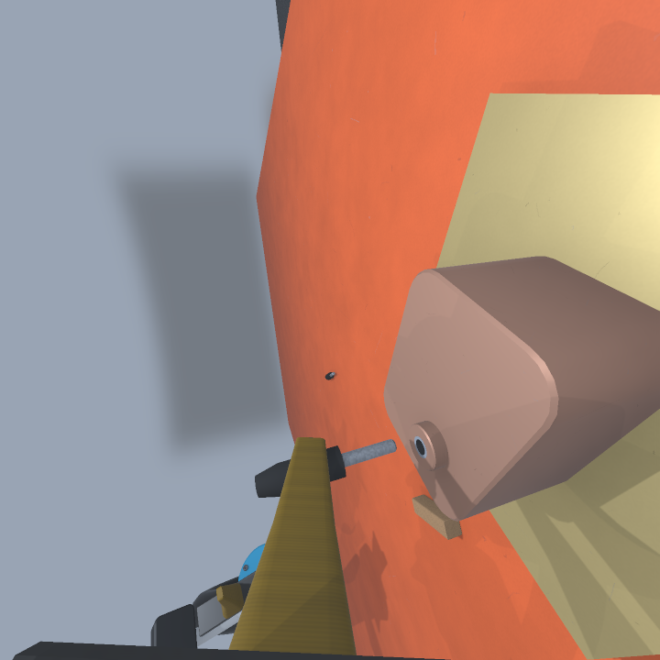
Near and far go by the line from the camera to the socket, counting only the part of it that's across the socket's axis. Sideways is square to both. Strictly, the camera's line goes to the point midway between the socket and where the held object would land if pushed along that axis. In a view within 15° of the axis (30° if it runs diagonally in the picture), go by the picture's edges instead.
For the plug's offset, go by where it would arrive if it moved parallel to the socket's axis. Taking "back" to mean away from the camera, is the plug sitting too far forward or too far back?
too far back

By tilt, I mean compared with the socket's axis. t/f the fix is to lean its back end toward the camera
true

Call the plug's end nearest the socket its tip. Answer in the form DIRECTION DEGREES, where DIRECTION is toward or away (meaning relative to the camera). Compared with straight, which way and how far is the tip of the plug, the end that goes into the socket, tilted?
toward 5

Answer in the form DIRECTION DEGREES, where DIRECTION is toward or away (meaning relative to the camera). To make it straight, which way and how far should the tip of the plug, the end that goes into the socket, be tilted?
away 5

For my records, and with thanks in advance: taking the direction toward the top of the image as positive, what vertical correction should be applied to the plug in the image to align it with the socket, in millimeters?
-2.7 mm

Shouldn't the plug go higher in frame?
No

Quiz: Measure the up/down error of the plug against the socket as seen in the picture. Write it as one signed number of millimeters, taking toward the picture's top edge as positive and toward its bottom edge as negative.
+2.7 mm
